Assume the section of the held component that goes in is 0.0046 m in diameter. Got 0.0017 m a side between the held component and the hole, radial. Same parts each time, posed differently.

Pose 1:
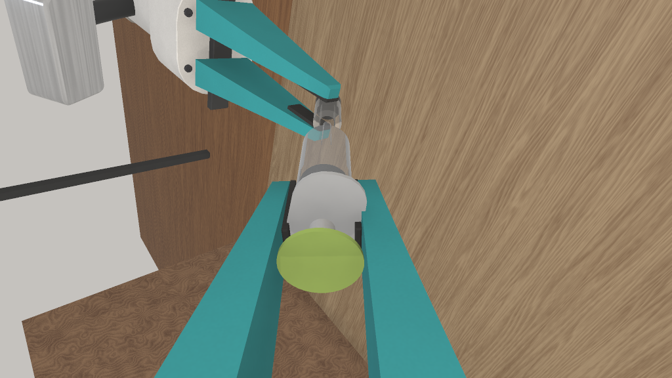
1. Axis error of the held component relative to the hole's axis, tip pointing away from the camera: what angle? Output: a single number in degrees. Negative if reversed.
0

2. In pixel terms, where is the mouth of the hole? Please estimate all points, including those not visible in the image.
(327, 123)

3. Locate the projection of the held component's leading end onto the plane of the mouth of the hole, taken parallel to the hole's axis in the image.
(327, 123)

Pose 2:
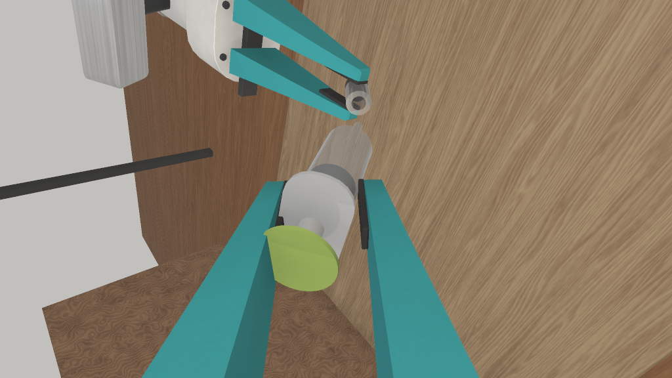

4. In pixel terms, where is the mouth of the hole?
(358, 103)

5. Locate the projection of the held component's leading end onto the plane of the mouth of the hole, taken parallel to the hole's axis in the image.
(356, 103)

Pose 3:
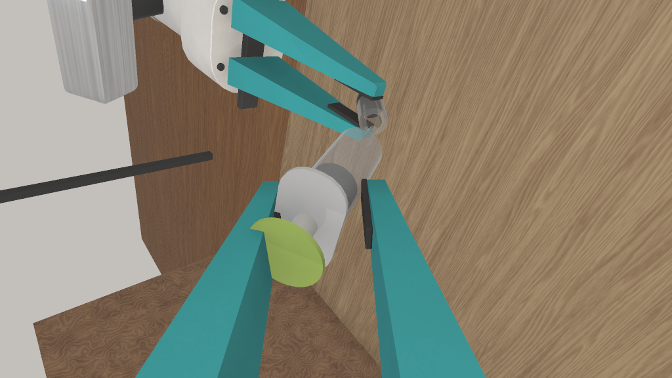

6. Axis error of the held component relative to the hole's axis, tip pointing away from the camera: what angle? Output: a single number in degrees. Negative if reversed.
6

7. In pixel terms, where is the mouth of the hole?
(373, 121)

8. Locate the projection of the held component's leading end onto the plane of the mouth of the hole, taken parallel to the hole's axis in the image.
(373, 127)

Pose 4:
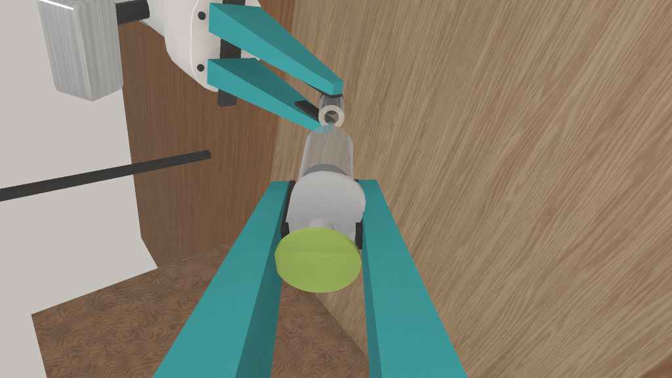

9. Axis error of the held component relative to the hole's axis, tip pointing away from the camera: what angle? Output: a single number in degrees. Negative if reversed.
0

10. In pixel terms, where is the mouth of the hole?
(331, 117)

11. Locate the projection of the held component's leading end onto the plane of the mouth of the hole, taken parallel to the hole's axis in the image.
(331, 110)

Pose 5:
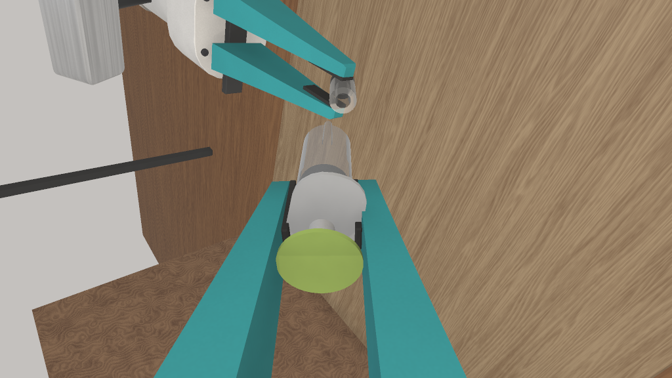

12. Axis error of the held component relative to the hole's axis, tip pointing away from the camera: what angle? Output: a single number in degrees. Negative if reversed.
0

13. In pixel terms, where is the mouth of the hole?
(342, 100)

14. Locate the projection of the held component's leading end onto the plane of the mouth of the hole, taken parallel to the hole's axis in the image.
(328, 112)

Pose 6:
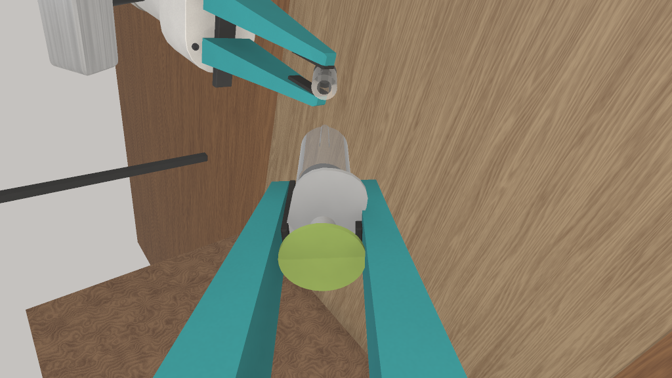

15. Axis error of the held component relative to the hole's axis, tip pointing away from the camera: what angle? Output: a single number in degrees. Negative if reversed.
1

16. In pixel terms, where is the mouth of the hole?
(324, 87)

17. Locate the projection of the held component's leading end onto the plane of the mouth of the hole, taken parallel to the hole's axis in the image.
(325, 105)

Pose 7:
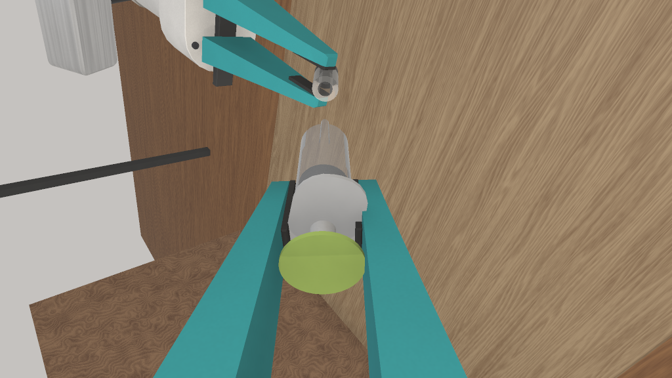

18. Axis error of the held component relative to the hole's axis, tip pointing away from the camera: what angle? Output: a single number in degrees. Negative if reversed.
-1

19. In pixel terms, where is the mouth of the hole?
(325, 89)

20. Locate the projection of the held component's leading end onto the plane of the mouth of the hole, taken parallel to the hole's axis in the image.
(326, 101)

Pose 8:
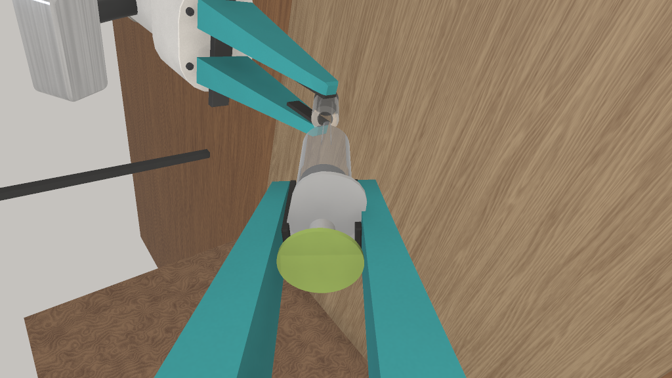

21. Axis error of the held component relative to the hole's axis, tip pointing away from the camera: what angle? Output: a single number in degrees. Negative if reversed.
0

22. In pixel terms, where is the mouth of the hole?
(325, 119)

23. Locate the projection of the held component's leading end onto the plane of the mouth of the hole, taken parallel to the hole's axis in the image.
(327, 118)
